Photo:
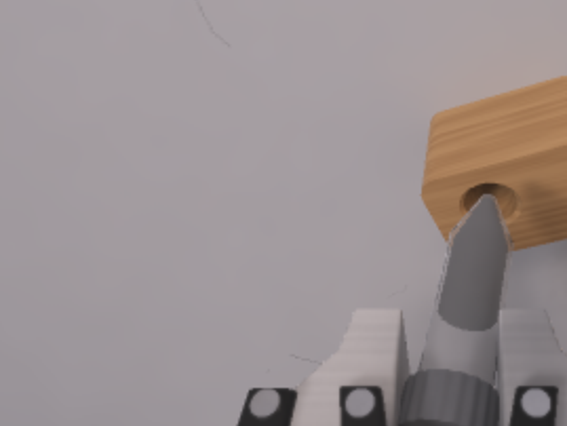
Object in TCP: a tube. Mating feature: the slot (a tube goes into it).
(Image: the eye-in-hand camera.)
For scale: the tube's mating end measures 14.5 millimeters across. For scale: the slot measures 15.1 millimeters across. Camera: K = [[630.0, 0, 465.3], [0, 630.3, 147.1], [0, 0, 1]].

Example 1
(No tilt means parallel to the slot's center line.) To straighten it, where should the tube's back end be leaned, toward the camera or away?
It should be leaned toward the camera.

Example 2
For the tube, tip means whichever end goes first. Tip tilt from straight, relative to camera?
5° toward the camera.

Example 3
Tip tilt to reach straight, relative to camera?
5° away from the camera.

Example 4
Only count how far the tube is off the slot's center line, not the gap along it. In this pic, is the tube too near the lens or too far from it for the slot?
Too near

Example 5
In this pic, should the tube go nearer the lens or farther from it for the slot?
Farther

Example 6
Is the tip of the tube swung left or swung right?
It's swung right.
